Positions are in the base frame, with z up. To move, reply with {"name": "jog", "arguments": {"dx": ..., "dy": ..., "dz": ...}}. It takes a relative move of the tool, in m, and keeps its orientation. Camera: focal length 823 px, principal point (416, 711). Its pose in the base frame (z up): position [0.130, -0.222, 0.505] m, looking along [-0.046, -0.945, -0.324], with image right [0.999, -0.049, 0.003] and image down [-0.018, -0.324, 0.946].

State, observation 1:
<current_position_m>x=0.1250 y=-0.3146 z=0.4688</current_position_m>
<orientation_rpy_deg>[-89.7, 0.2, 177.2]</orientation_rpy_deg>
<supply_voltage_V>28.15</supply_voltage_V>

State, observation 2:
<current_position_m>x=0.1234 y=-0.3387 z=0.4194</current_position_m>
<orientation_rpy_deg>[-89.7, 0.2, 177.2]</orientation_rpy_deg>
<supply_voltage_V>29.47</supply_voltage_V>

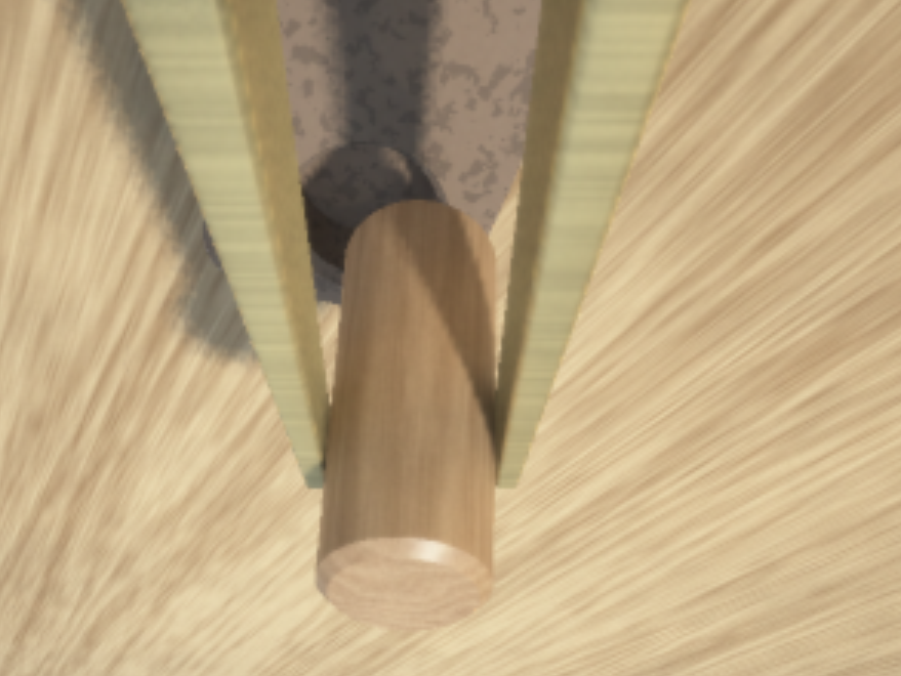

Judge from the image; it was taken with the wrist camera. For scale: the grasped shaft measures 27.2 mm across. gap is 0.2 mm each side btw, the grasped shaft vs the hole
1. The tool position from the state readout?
x=0.1234 y=-0.3387 z=0.4194
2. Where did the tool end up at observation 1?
x=0.1250 y=-0.3146 z=0.4688
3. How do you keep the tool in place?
{"name": "jog", "arguments": {"dx": 0.0000, "dy": 0.0000, "dz": 0.0000}}
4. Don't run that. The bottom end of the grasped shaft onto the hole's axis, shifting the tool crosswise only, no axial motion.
{"name": "jog", "arguments": {"dx": -0.0104, "dy": -0.0028, "dz": 0.0000}}
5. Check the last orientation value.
[-89.7, 0.2, 177.2]
